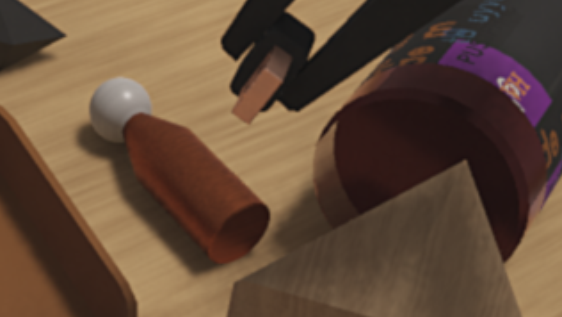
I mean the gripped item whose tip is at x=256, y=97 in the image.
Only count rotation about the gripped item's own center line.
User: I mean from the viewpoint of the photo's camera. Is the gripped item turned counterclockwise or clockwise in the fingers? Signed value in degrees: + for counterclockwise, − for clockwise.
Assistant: +6
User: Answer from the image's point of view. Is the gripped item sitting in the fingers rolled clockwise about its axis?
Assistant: No
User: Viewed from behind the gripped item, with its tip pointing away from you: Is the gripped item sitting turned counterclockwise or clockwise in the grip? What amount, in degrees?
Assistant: Clockwise, 6°
